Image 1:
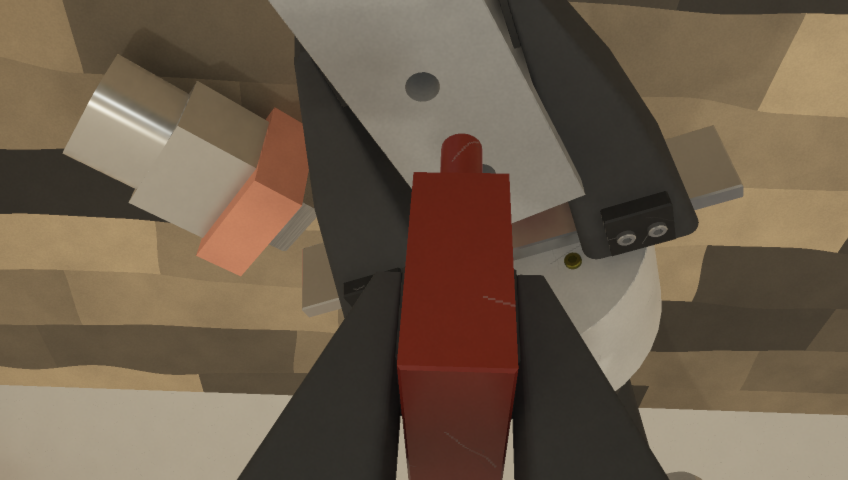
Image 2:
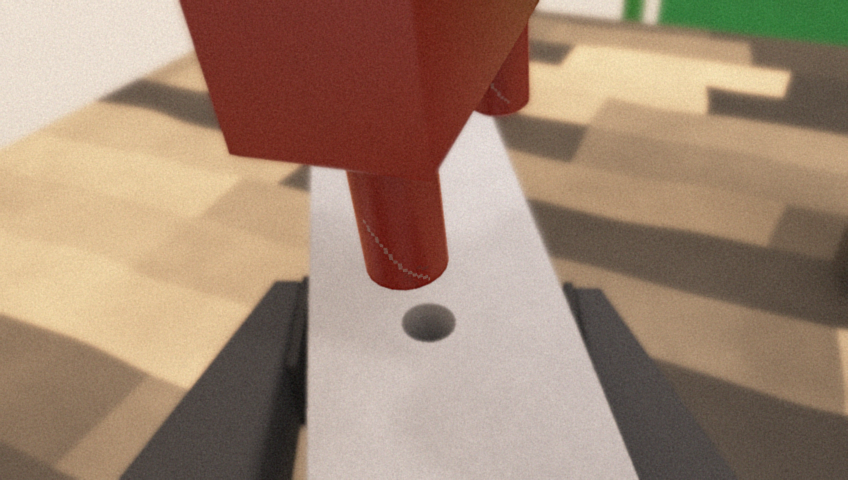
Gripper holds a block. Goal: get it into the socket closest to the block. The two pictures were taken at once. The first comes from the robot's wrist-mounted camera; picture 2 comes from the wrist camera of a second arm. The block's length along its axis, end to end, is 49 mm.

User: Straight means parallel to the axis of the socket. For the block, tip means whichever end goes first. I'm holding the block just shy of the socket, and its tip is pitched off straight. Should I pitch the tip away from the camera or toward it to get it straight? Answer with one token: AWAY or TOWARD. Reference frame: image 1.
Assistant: AWAY

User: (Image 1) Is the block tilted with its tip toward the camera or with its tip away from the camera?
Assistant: It's tilted 2° with its tip toward the camera.

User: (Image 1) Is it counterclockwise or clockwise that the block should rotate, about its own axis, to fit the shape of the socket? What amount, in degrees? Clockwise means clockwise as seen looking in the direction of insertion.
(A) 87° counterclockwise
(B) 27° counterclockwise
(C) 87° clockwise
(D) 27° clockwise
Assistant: B

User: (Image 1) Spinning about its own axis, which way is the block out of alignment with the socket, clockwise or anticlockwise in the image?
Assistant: It's out clockwise.

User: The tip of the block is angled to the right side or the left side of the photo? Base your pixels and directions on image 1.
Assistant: It is angled to the right side.

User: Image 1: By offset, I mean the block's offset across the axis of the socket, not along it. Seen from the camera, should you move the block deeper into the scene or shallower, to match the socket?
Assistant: Deeper

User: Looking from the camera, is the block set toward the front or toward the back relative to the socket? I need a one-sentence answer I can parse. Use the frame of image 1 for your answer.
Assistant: It is set toward the front.
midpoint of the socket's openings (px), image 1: [453, 134]
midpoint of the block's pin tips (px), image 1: [460, 204]
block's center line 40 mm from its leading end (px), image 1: [456, 400]
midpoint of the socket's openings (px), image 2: [443, 407]
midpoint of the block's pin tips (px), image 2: [460, 174]
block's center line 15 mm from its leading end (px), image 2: [446, 26]
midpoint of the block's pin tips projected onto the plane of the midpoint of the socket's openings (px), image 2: [456, 369]
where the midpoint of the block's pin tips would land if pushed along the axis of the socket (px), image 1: [451, 112]
